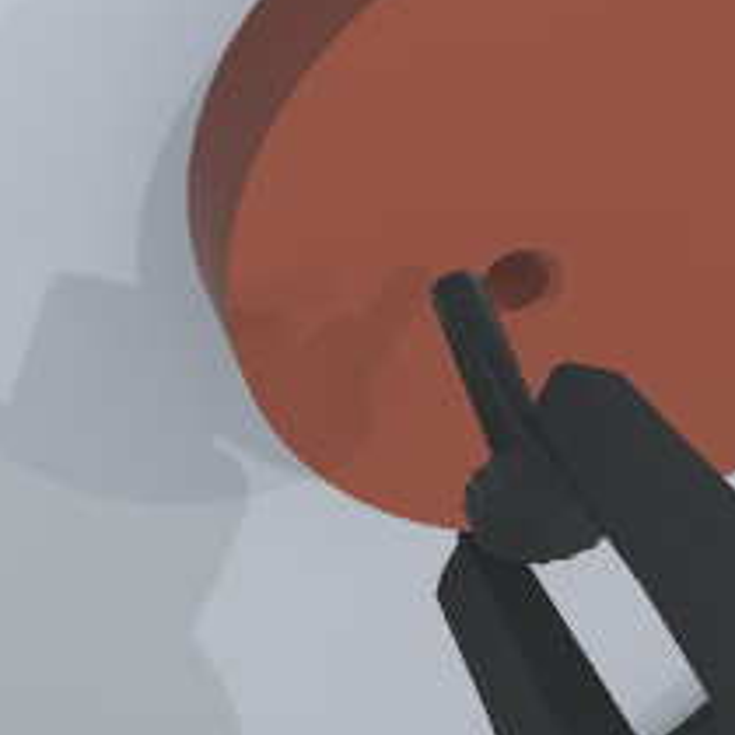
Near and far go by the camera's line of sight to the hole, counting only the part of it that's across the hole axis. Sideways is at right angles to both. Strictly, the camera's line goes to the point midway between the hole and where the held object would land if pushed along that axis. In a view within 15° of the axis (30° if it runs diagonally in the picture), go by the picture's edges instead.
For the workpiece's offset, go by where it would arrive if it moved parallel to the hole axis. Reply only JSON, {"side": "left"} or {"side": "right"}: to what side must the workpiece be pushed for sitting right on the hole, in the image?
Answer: {"side": "right"}
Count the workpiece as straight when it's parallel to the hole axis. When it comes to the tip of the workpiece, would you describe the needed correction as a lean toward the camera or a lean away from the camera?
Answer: Away
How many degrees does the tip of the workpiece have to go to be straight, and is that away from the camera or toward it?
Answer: 8°, away from the camera
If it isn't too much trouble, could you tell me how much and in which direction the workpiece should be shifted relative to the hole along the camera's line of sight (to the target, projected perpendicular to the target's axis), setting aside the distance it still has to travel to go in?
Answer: 7 mm away from the camera
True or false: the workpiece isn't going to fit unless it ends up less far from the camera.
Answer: False
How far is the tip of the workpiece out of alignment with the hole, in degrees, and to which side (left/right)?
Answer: 10 degrees, right
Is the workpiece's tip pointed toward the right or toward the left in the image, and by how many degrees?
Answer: Toward the right, 10°
